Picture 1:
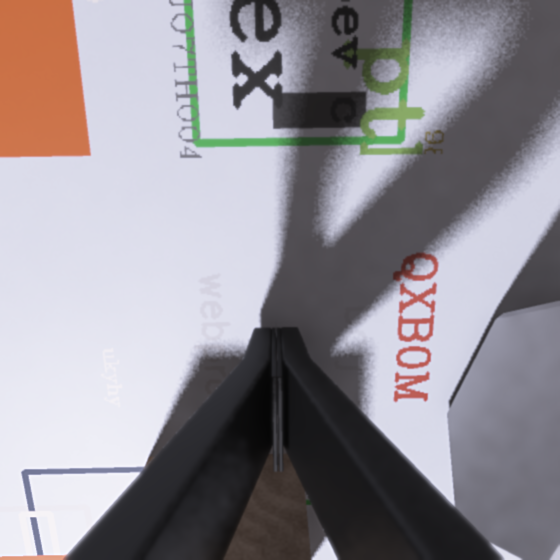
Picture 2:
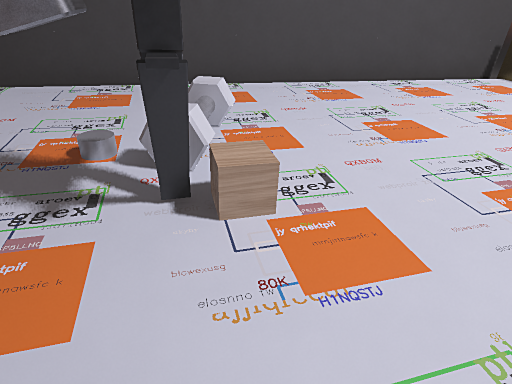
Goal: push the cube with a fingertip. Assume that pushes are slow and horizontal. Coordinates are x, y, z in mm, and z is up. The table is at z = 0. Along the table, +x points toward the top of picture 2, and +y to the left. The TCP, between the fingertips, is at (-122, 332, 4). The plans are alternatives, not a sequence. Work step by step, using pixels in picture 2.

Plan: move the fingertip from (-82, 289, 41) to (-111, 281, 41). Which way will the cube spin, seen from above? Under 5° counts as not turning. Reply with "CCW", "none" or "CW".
Center of mass: (242, 178)
Path: (231, 138) to (238, 151)
The line of the push goes through the center of mass.
That leaves almost no lever to turn it.
Answer: none

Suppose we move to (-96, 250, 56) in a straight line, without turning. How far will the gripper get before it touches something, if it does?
Path of the gripper's tip: (176, 195) to (277, 128)
Height above the table: 4 mm to 56 mm
After 21 mm, a finger hits the cube at (212, 151).
Answer: About 21 mm

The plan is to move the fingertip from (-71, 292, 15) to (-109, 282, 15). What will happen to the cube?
Center of mass: (242, 178)
Path: (229, 159) to (237, 178)
The line of the push goes through the center of mass.
That leaves almost no lever to turn it.
Answer: It slides along with almost no turn.

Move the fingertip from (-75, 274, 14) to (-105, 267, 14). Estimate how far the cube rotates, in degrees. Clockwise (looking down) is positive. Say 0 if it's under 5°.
Center of mass: (242, 178)
Path: (247, 163) to (255, 178)
Looking along the push, its line passes 15 mm left of the center of mass.
Pushing on the left turns it clockwise.
Answer: 9

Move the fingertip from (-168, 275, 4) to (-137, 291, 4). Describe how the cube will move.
Center of mass: (242, 178)
Path: (242, 231) to (224, 206)
Looking along the push, its line passes 18 mm left of the center of mass.
Pushing on the left turns it clockwise.
Answer: It slides, and turns clockwise by about 15° (seen from above).
